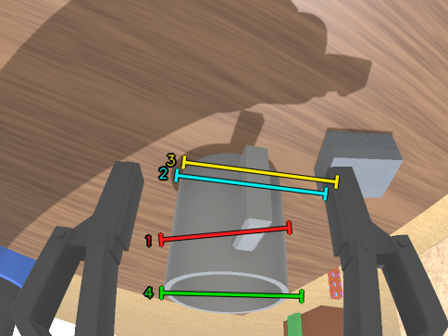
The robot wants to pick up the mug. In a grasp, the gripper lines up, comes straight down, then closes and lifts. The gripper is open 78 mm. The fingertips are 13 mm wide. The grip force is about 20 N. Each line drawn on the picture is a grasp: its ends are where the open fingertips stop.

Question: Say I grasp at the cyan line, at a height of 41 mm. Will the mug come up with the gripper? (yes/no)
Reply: yes
